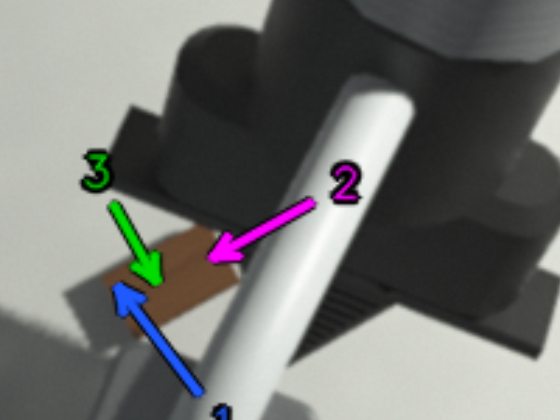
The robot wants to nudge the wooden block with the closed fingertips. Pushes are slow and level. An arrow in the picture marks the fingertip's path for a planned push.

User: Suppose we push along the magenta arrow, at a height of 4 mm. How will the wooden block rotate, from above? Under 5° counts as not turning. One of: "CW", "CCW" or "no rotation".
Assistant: no rotation
